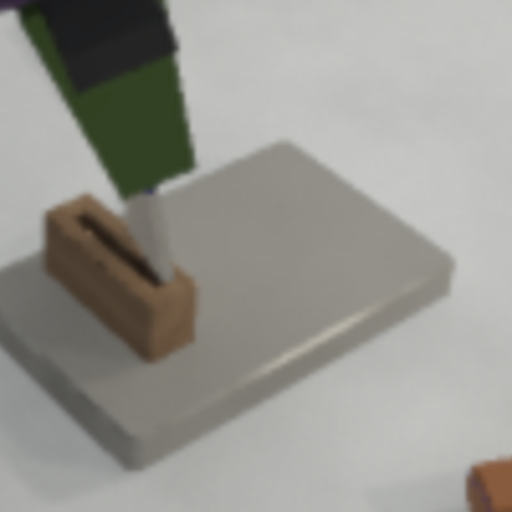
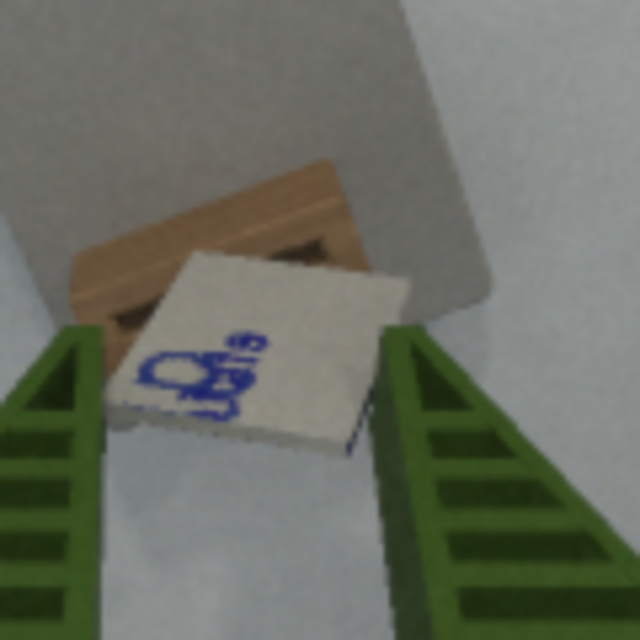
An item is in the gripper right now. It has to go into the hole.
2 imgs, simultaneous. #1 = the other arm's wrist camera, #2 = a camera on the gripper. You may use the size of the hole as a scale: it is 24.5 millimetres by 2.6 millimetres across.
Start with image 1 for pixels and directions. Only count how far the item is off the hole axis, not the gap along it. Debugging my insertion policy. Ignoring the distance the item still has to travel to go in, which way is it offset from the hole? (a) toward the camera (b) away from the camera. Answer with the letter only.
a

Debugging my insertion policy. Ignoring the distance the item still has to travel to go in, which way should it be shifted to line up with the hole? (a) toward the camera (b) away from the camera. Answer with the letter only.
b

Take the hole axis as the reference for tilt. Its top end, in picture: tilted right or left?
left

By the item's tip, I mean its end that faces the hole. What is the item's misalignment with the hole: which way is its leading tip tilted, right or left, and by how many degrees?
Right, 10.6 degrees

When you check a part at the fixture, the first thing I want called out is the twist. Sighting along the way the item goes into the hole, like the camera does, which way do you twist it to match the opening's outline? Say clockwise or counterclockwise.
counterclockwise

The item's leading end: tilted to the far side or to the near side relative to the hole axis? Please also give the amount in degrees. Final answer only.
near side, 15.7°

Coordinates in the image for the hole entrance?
(117, 246)

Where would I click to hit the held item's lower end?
(151, 256)

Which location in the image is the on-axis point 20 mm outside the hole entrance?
(118, 155)

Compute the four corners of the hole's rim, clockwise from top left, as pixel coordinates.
(72, 214), (83, 209), (165, 279), (154, 285)

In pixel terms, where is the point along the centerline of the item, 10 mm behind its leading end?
(141, 203)

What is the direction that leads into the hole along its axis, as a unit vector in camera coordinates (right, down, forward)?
[-0.05, 0.80, 0.60]

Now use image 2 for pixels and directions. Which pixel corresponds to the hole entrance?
(219, 290)

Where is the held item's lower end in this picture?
(301, 272)

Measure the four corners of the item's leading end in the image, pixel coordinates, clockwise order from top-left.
(194, 250), (411, 278), (410, 295), (195, 266)

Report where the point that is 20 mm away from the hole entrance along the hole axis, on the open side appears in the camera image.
(227, 367)

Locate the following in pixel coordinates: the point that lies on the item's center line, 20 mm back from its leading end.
(254, 364)

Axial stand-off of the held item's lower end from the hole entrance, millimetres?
3.9 mm

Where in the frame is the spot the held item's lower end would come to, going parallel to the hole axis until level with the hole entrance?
(298, 259)

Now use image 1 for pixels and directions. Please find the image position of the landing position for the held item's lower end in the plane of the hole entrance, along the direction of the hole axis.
(151, 273)
